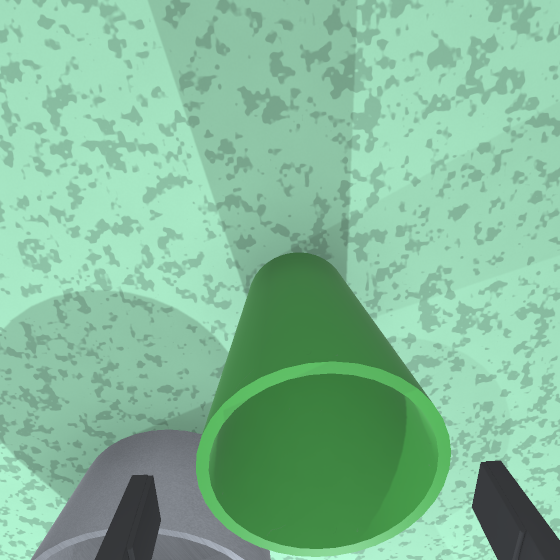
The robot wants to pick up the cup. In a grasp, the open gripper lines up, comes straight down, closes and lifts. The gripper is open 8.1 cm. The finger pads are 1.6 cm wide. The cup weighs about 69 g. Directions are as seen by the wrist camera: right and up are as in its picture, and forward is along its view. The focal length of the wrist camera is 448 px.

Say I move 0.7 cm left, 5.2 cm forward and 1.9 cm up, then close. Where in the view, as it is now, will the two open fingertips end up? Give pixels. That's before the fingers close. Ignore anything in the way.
(176, 377) and (394, 369)

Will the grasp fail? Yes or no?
Yes

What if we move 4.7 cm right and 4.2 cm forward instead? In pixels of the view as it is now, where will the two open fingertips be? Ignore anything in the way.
(326, 439) and (557, 430)

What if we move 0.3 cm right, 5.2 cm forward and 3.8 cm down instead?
(205, 531) and (423, 522)
